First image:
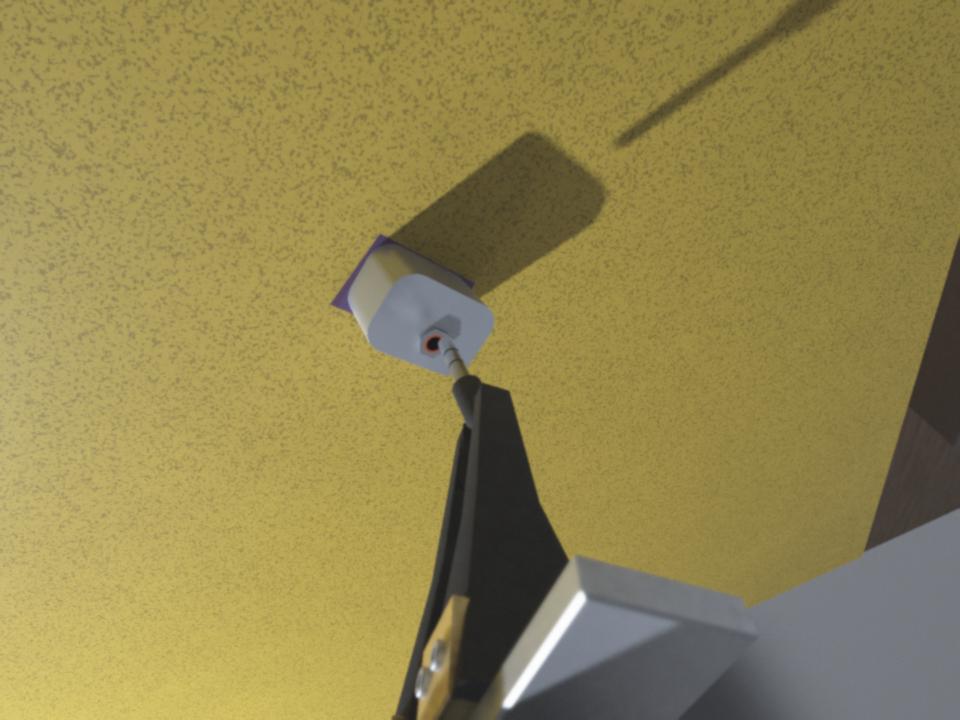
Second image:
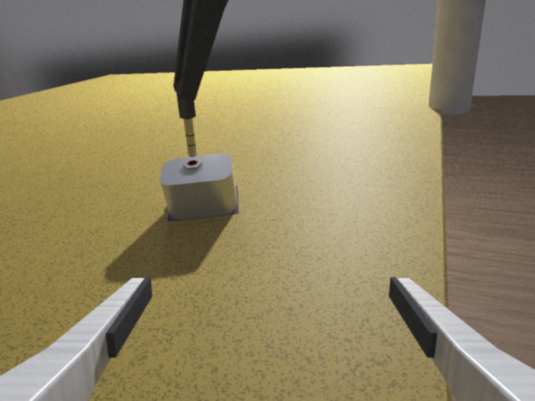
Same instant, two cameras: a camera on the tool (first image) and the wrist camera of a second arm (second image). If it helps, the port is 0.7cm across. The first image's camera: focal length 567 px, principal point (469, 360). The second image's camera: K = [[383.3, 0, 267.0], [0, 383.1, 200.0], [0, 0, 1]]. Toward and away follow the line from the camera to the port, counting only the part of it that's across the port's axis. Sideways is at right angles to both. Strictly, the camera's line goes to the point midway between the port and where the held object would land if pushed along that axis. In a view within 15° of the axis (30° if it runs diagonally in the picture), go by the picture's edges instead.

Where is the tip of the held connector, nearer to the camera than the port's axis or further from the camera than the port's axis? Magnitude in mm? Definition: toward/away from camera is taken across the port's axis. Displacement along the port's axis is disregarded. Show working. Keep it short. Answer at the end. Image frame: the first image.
The first image: tip at (445, 342), port at (434, 343)
The second image: tip at (192, 156), port at (192, 162)
Let g be the gap along the axis, d the offset away from the first image's camera, and s the offset to the right in the first image
s ≈ 4.1 mm
In the first image it looks 2.0 mm out along the axis: 0.6 g + 0.8 d - 0.01 s = 2.0
In the second image it looks 4.9 mm out along the axis: 0.86 g + 0.3 d - 0.42 s = 4.9
Solving: g = 9.2 mm, d = -4.4 mm
So: Nearer, 4.4 mm
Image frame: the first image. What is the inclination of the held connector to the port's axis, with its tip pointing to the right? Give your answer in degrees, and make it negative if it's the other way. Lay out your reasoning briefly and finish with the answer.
Tip at (445, 342)
30 mm back along its center line: (466, 387)
If it were straight, that would be at (475, 382)
The difference has a component of 9.6 px to the left
At about 2.76 px/mm, that's 9.6 / 2.76 = 3.5 mm
Its tail end leans asin(3.5 / 30) = 7° that way, so its tip points to the right
So: 7
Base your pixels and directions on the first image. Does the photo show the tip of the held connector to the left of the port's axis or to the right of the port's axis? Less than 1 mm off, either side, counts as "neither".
Right
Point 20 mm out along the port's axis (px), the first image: (452, 368)
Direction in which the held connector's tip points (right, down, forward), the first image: [-0.29, -0.57, 0.77]
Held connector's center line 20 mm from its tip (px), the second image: (189, 130)
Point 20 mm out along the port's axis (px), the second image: (187, 139)
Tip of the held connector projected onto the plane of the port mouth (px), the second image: (194, 166)
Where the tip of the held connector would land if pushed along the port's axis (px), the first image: (437, 331)
